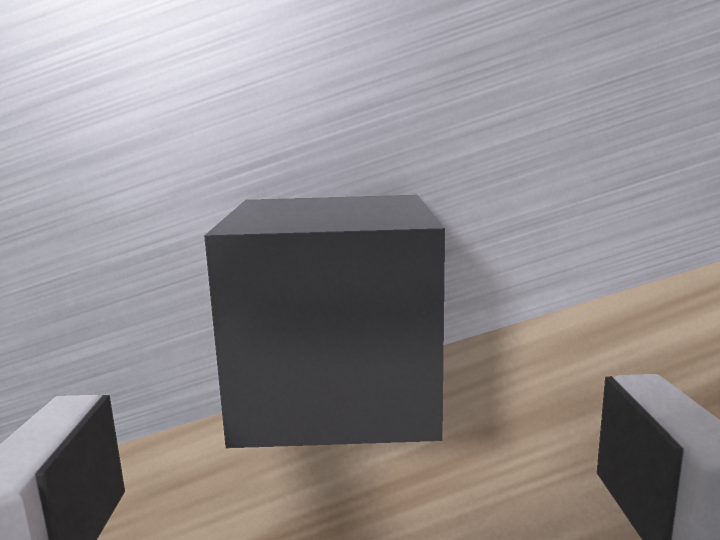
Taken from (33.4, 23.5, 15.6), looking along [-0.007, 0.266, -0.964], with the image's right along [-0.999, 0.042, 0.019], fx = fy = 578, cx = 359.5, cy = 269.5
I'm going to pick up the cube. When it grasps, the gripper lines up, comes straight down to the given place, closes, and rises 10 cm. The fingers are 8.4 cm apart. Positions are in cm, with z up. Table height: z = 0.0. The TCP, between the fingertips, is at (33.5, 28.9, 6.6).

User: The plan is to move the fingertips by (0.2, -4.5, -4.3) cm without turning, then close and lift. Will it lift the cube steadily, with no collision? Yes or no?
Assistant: No
